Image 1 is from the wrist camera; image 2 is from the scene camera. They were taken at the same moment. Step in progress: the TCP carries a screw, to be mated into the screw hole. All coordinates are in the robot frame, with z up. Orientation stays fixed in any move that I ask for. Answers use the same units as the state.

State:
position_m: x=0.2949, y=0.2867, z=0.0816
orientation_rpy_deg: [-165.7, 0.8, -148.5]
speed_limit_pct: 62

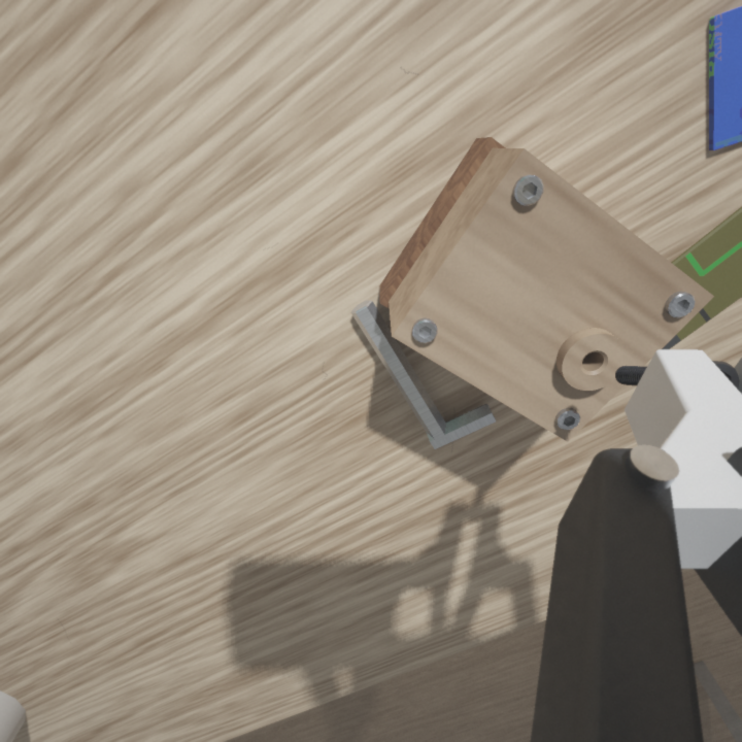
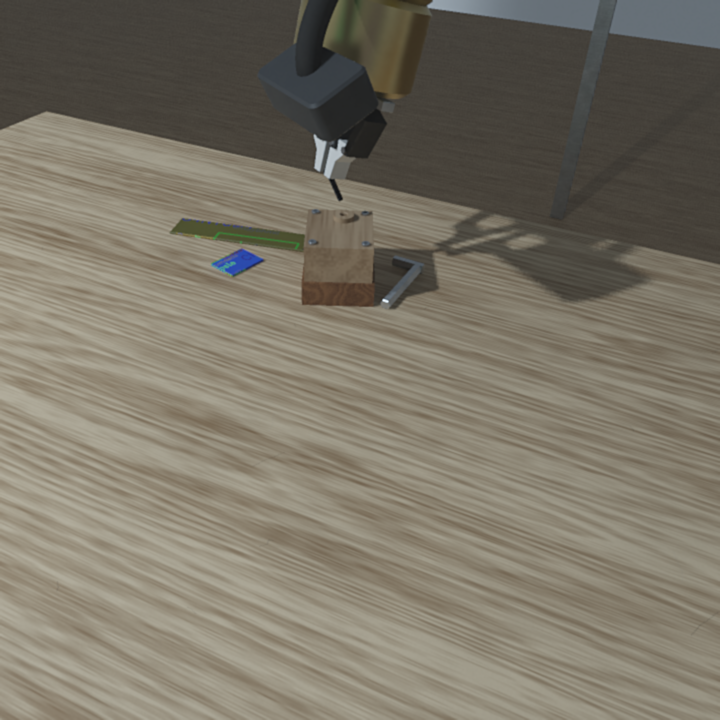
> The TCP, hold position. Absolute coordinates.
x=0.2949, y=0.2867, z=0.0816
